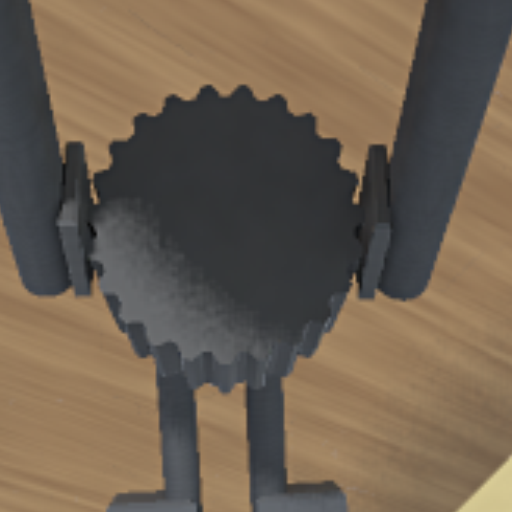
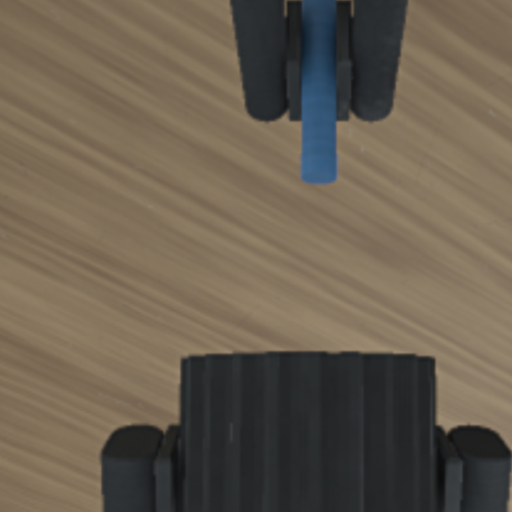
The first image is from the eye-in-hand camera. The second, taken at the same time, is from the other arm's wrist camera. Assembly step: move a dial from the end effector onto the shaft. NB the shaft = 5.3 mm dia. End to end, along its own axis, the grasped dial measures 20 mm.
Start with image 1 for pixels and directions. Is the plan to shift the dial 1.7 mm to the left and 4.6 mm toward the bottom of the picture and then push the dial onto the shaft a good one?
Not yet. That move goes the wrong way. Swing the dial's back end 3.9 deg toward the bottom of the picture, pivoting on its leading end. Shift the dial 1.7 mm to the left and 4.6 mm toward the top of the picture. Then guide it straight on.
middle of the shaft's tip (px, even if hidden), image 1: (214, 282)
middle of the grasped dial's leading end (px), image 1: (225, 273)
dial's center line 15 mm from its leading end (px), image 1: (225, 237)
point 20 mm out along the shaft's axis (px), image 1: (213, 252)
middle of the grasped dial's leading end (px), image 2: (308, 359)
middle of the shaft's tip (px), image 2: (319, 178)
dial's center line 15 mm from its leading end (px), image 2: (308, 473)
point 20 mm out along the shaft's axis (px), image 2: (319, 312)
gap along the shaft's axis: 27.2 mm
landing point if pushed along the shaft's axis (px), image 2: (308, 166)
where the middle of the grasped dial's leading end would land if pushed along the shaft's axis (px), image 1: (224, 310)
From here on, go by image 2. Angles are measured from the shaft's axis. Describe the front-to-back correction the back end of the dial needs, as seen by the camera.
Leaning toward the camera
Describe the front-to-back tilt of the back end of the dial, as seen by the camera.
Leaning away from the camera
